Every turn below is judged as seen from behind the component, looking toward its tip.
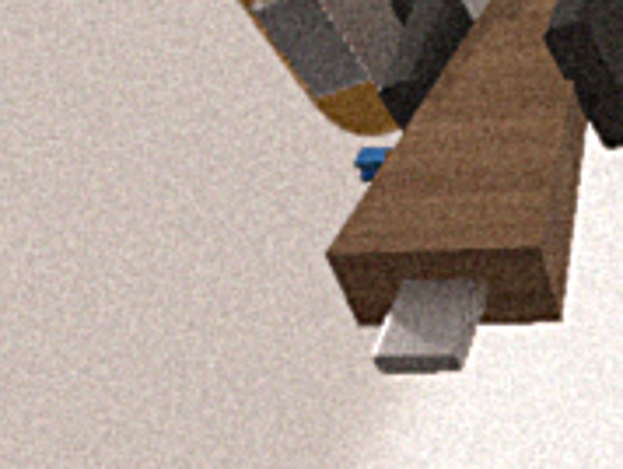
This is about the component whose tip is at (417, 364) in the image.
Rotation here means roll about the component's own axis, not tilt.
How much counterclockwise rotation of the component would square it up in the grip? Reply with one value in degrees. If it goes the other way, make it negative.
-15
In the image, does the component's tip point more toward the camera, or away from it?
Toward
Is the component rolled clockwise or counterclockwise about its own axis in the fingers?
Counterclockwise
